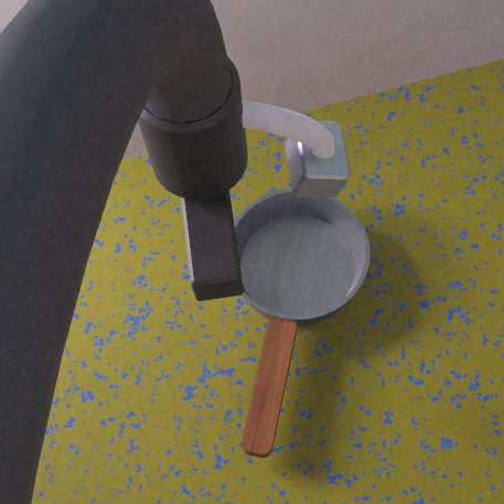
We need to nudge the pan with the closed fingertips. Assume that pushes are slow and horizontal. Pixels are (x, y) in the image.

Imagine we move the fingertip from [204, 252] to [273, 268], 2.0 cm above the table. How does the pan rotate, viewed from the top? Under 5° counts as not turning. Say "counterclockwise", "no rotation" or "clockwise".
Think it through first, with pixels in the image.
In the image, it goes mostly right.
The center of mass is at [295, 273].
The push's line passes through the center of mass.
Pushing right, through the center of mass, slides it with almost no turn.
Answer: no rotation
